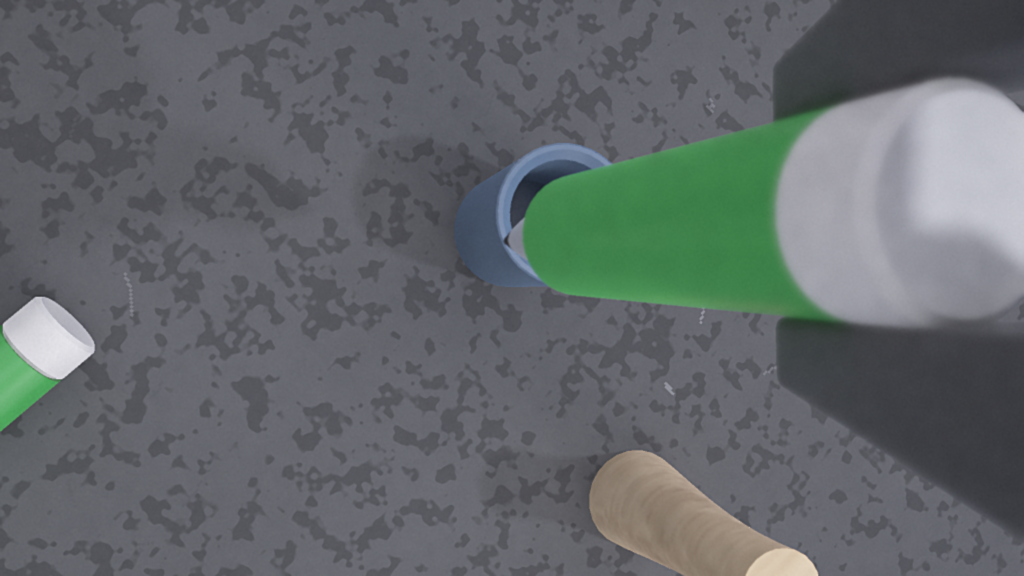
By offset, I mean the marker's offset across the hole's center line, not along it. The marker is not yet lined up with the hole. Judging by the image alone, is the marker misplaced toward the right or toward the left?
Toward the left

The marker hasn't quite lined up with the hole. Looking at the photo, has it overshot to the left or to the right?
It has overshot to the left.

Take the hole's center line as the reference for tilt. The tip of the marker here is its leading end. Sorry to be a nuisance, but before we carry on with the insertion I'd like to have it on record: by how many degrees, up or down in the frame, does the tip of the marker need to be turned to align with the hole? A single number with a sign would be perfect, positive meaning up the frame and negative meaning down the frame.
-2°

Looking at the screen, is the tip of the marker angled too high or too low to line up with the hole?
Too high

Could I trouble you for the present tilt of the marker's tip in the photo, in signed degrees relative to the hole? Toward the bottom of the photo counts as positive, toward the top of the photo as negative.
-2°

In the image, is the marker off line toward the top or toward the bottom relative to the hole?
Toward the bottom

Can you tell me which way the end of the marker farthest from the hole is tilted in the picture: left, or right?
Right
